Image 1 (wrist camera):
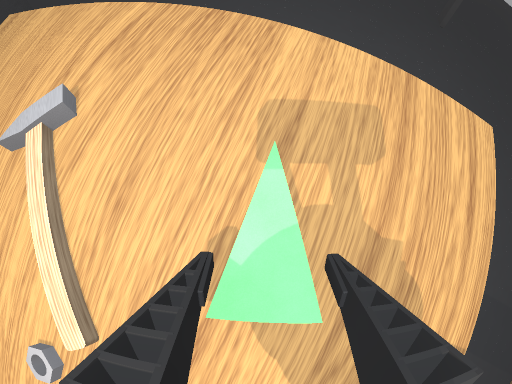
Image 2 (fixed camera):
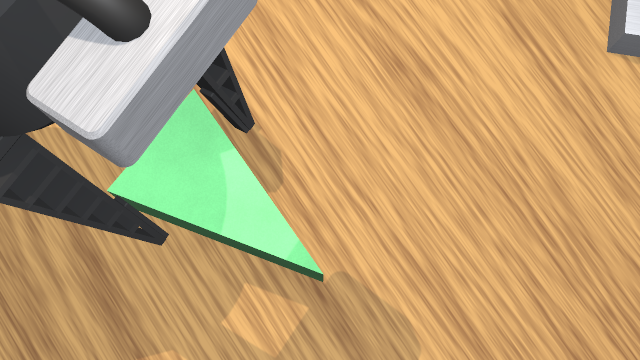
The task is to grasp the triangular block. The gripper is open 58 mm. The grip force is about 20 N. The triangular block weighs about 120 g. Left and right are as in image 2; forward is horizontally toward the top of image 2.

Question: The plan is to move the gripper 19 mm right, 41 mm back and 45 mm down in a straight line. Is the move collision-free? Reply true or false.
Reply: false
